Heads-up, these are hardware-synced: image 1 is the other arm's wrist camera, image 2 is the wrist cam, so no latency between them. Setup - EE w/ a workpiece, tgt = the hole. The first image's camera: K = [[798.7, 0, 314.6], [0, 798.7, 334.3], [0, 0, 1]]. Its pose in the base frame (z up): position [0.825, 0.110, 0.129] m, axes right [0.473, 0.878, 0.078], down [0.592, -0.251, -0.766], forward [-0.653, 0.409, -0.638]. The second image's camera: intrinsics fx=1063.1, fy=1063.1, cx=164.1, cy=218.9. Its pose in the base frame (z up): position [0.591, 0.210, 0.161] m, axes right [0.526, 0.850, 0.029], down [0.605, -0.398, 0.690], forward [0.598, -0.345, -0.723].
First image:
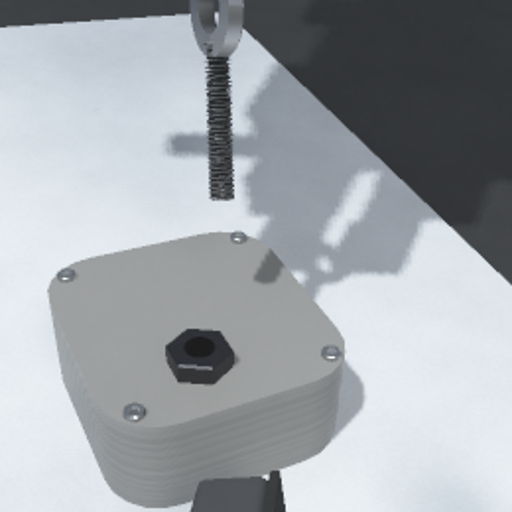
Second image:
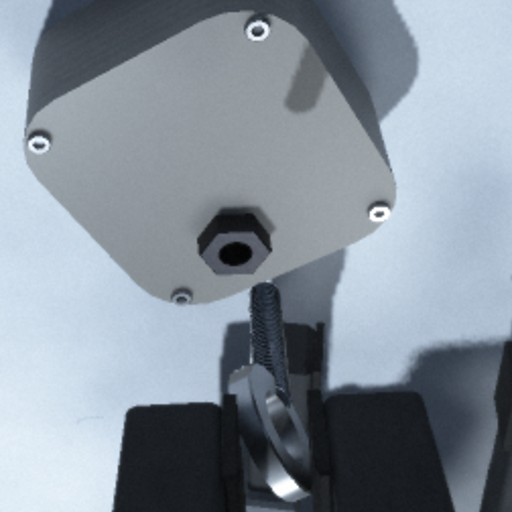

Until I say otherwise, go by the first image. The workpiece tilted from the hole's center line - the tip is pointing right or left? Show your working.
Tip at (221, 198)
30 mm back along its center line: (217, 28)
If it were straight, that would be at (222, 39)
The difference has a component of 4.8 px left
At about 5.93 px/mm, that's 4.8 / 5.93 = 0.8 mm
Its rear end leans asin(0.8 / 30) = 2° that way, so its tip points right
So: Right
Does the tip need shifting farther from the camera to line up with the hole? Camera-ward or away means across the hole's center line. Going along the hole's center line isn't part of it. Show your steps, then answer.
The first image: tip at (221, 198), hole at (199, 347)
The second image: tip at (264, 295), hole at (235, 254)
Let g be the gap along the axis, d the offset away from the first image's camera, and s the offset to the right in the first image
s ≈ 4.4 mm
In the first image it looks 28.0 mm out along the axis: 0.76 g + 0.65 d - 0.01 s = 28.0
In the second image it looks 6.7 mm out along the axis: 0.72 g - 0.7 d - 0.03 s = 6.7
Solving: g = 24.1 mm, d = 15.0 mm
So: No
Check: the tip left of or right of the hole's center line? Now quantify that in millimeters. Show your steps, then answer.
Tip at (221, 198), hole at (199, 347)
Gap along the axis ≈ 24.1 mm
Pushed straight in, it lands at (221, 299)
Its miss has a component of 22.0 px right
Scale that way ≈ 5.02 px/mm
Offset = 22.0 / 5.02 = 4.4 mm
So: 4.4 mm right
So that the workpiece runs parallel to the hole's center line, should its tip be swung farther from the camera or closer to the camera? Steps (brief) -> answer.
If it were straight, the workpiece would be seen about 60° from end-on
It's seen about 78° from end-on
Its rear end leans 78 - 60 = 18° farther from the camera, so its tip points closer to the camera
So: Farther
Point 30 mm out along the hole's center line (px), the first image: (197, 213)
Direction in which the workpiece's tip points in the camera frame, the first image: [-0.02, 0.93, 0.37]
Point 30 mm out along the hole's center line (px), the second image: (250, 388)
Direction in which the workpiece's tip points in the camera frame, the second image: [0.05, -0.44, 0.90]
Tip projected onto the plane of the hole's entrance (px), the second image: (250, 189)
